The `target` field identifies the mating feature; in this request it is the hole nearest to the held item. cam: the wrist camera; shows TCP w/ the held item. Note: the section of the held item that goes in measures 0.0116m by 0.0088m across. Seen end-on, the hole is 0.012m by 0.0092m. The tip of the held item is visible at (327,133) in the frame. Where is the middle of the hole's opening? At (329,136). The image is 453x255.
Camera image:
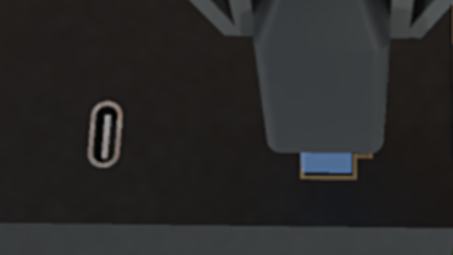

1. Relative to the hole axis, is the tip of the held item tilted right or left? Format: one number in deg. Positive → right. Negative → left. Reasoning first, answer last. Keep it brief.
Tip at (327,133)
30 mm back along its center line: (324,31)
If it were straight, that would be at (324,31)
The difference has a component of 0.0 px right
At about 8.72 px/mm, that's 0.0 / 8.72 = 0.0 mm
Its rear end leans asin(0.0 / 30) = 0° that way
Answer: 0
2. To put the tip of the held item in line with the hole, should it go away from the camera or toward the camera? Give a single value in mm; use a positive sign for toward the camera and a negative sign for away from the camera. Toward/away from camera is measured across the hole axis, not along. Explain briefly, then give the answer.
Tip at (327,133), hole at (329,136)
Gap along the axis ≈ 11.0 mm
Pushed straight in, it lands at (328,162)
Its miss has a component of 25.9 px toward the camera
Scale that way ≈ 6.48 px/mm
Offset = 25.9 / 6.48 = 4.0 mm
Answer: -4.0
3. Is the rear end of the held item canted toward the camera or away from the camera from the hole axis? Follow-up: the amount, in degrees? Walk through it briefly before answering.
If it were straight, the held item would be seen about 23° from end-on
It's seen about 23° from end-on
Its rear end leans 23 - 23 = 0°
Answer: 0°
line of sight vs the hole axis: 23°
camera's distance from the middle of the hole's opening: 19.5 cm
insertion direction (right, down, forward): [0.00, 0.36, 0.93]
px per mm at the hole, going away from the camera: 6.4
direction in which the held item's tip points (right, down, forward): [0.00, 0.36, 0.93]
